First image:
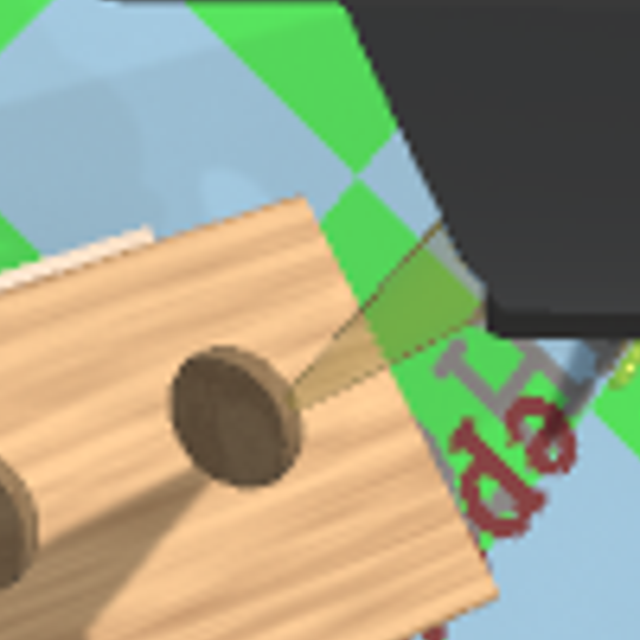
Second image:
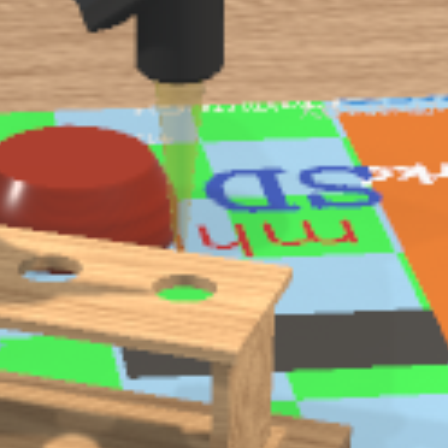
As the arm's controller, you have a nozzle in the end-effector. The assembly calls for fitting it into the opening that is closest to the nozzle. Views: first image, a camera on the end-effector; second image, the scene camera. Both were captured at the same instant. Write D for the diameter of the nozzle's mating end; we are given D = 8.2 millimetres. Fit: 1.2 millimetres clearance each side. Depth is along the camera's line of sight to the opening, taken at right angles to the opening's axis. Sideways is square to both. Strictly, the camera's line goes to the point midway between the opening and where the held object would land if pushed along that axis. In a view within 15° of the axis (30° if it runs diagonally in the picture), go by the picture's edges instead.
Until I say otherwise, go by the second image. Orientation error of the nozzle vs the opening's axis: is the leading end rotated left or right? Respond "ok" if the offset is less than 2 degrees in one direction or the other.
ok
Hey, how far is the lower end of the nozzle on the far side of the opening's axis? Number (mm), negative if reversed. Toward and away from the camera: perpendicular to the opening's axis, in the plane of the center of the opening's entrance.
-1.4
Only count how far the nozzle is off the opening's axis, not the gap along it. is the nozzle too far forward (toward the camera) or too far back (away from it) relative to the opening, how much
too far forward, 1.4 mm
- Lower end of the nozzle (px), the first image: (294, 401)
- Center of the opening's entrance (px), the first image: (236, 416)
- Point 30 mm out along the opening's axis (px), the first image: (465, 251)
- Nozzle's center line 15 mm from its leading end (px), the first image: (402, 317)
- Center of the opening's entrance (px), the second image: (184, 288)
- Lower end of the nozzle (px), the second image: (180, 250)
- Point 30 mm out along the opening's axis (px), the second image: (187, 115)
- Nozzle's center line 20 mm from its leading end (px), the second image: (179, 133)
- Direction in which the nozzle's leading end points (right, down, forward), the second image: [0.02, 0.91, 0.41]
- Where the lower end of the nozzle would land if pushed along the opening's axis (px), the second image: (179, 291)
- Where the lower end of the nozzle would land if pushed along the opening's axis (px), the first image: (242, 438)
